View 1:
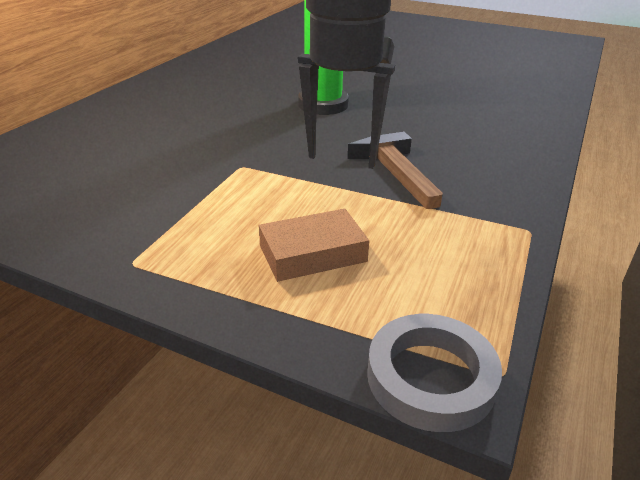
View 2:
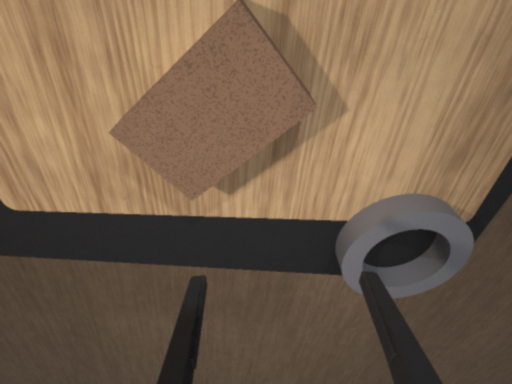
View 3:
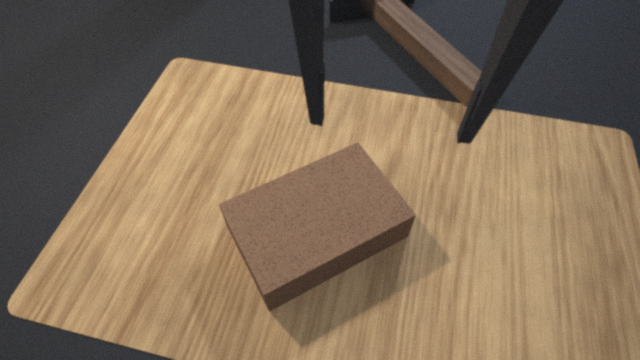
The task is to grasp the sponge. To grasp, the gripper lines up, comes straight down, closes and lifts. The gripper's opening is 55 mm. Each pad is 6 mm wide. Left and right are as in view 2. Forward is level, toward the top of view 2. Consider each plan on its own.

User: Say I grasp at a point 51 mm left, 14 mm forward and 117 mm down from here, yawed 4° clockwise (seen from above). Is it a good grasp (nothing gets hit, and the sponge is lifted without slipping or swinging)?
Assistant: No

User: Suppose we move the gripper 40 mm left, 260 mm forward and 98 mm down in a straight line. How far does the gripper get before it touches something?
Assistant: All the way

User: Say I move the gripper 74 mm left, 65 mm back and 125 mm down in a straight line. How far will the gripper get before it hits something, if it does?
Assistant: All the way

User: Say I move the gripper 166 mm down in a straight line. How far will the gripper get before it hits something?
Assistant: About 103 mm
